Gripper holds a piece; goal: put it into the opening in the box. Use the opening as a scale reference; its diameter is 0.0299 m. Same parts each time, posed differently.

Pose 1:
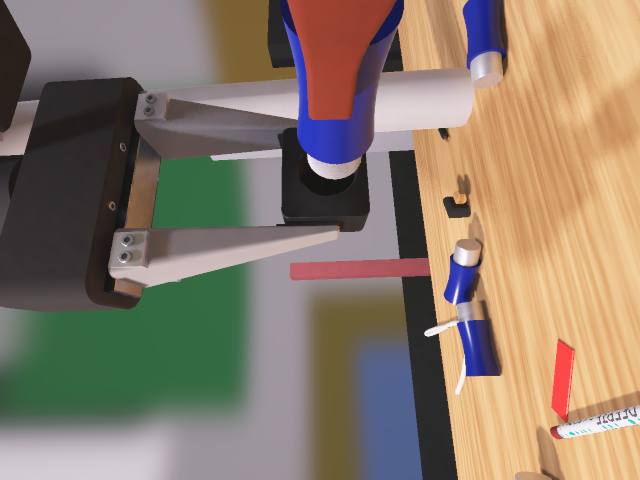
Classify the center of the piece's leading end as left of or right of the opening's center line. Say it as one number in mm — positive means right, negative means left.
3.2
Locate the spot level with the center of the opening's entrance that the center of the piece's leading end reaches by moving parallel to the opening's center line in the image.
(333, 166)
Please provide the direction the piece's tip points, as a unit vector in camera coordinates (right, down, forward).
[0.01, 0.31, 0.95]

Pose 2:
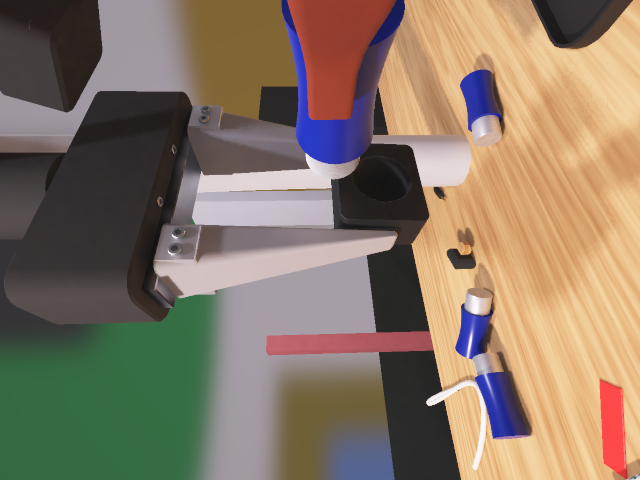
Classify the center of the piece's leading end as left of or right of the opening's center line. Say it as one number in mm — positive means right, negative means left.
-26.7
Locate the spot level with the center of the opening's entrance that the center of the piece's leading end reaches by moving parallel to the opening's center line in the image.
(330, 172)
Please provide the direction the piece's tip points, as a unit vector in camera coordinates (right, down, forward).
[0.00, 0.31, 0.95]
